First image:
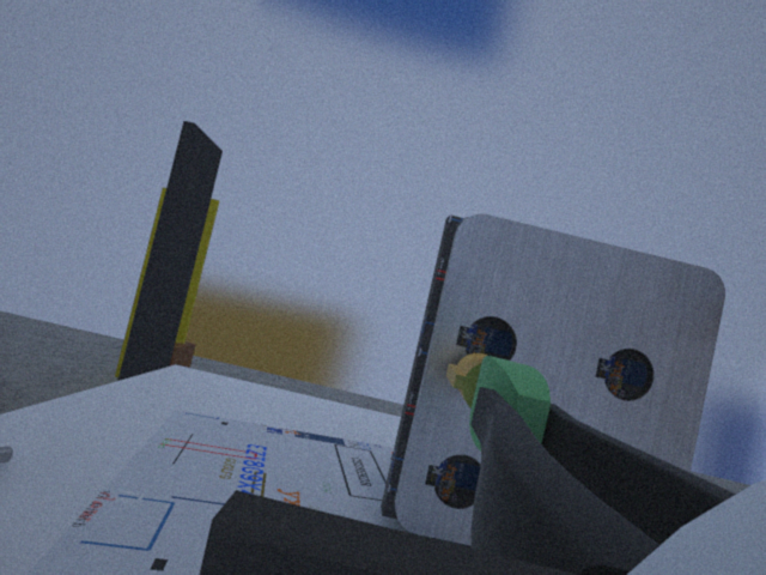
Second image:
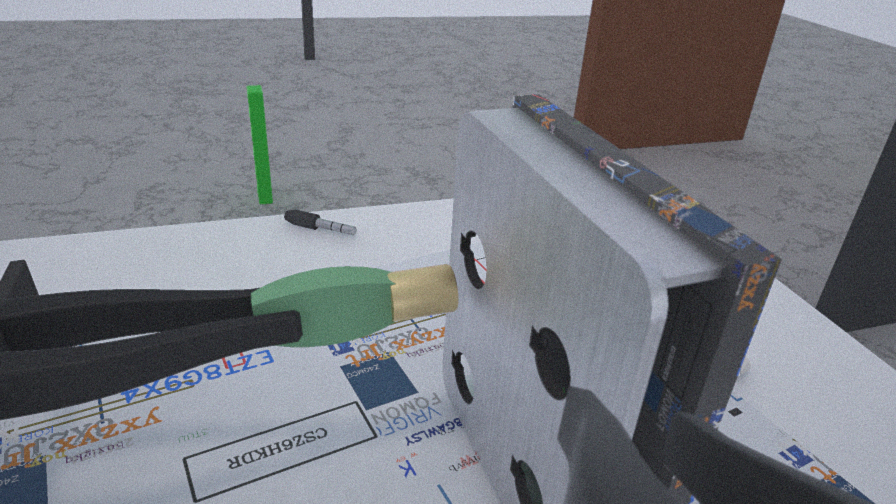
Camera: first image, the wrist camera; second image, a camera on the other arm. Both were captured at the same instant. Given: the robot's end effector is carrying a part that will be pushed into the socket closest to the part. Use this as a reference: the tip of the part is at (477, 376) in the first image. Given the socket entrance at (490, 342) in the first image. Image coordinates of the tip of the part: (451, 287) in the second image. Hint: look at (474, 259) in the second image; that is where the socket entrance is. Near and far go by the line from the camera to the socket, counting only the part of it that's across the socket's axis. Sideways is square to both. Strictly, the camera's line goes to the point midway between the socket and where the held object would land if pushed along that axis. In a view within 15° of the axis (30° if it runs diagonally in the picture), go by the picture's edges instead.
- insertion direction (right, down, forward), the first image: [-0.06, 0.03, 1.00]
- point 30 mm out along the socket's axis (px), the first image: (513, 349)
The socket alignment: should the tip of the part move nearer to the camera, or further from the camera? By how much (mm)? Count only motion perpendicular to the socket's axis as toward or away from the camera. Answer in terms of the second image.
12.4 mm nearer
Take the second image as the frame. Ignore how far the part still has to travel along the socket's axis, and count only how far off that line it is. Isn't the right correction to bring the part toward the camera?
Yes
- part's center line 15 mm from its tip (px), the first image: (483, 383)
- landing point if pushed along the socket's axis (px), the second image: (467, 284)
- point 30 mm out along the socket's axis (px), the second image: (401, 271)
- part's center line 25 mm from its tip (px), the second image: (391, 296)
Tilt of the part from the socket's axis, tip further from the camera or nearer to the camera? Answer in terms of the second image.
nearer
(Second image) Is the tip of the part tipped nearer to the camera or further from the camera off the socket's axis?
nearer
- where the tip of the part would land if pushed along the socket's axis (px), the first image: (473, 373)
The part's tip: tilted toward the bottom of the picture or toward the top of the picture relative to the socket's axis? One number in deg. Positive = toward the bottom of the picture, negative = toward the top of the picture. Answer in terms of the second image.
1
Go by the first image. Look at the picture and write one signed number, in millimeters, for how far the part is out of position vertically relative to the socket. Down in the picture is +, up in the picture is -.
+15.6 mm
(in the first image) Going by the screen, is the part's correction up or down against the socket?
The correction is up on the screen.
